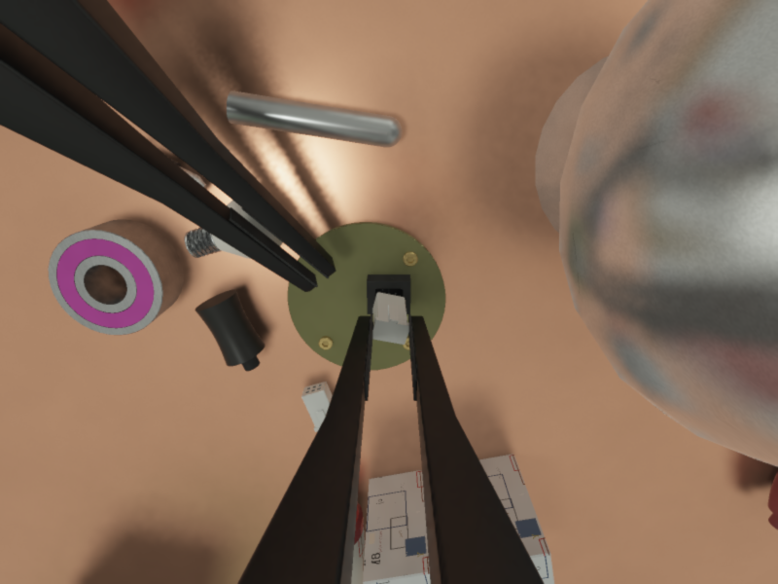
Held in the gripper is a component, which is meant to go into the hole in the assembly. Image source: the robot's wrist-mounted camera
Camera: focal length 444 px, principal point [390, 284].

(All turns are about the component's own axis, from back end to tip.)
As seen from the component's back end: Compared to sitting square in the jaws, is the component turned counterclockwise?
No
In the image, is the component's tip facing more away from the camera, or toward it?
Away
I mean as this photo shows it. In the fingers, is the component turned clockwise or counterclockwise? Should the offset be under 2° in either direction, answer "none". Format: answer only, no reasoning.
Clockwise
